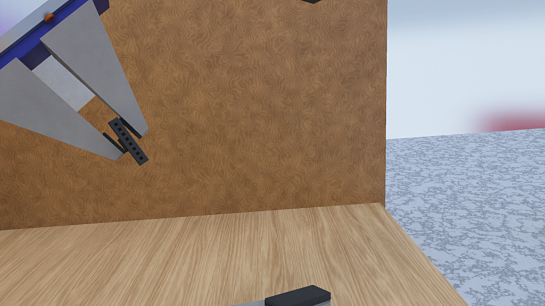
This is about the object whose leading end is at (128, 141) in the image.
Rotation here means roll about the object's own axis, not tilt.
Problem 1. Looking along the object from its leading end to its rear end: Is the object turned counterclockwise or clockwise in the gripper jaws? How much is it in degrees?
11° clockwise

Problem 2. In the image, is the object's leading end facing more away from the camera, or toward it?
toward
